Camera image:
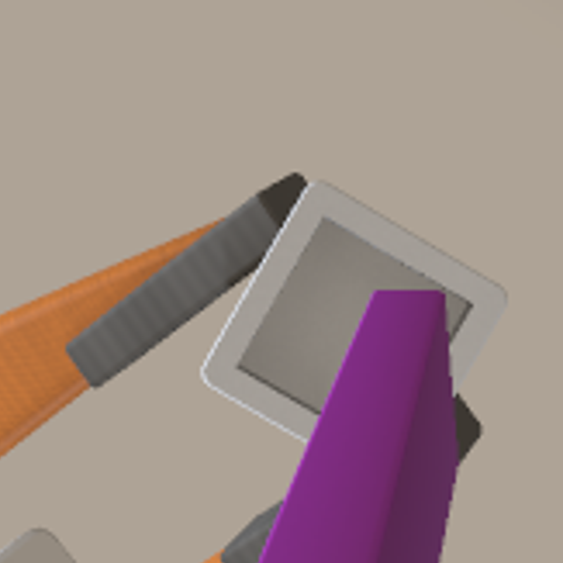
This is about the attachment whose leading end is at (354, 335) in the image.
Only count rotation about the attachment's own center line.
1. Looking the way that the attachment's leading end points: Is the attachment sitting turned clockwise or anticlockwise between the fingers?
Clockwise

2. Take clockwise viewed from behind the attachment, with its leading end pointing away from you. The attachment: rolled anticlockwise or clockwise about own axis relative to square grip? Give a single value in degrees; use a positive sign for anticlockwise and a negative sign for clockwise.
-24

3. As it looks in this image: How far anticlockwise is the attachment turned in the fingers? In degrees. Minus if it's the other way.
24

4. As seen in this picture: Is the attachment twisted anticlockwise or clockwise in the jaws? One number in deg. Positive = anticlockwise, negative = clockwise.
24
